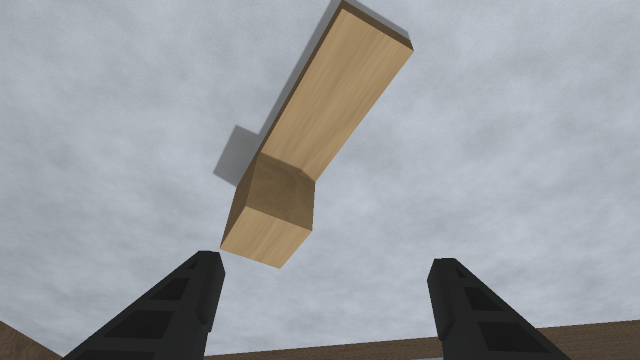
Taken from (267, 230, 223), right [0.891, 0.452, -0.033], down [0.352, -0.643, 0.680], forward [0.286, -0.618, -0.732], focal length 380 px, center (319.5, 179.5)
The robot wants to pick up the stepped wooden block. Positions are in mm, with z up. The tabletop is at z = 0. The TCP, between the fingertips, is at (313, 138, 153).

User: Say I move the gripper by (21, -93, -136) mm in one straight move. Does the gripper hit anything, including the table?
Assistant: Yes

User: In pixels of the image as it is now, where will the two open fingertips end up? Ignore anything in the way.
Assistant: (253, 181) and (341, 183)

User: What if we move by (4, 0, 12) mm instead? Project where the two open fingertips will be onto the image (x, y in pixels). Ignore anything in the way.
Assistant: (227, 298) and (448, 305)

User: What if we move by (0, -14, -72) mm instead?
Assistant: (247, 151) and (384, 154)
